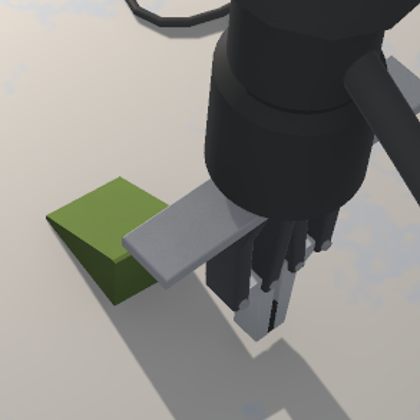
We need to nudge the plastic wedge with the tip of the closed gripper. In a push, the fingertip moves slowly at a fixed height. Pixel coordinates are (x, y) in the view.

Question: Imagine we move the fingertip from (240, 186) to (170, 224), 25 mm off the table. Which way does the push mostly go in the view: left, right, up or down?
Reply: left

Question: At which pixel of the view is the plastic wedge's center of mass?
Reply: (127, 238)

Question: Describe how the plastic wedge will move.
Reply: It slides, and turns clockwise by about 10° (seen from above).
